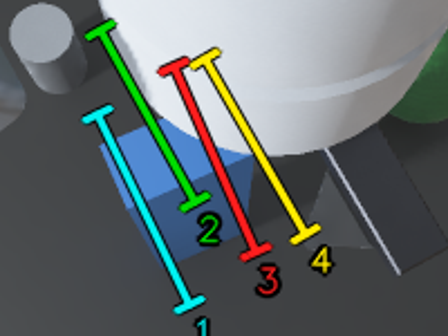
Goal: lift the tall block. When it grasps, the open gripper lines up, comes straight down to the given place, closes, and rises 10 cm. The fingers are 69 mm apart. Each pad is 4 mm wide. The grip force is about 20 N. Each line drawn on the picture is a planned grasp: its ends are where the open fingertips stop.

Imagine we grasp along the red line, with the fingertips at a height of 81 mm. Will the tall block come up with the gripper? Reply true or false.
true
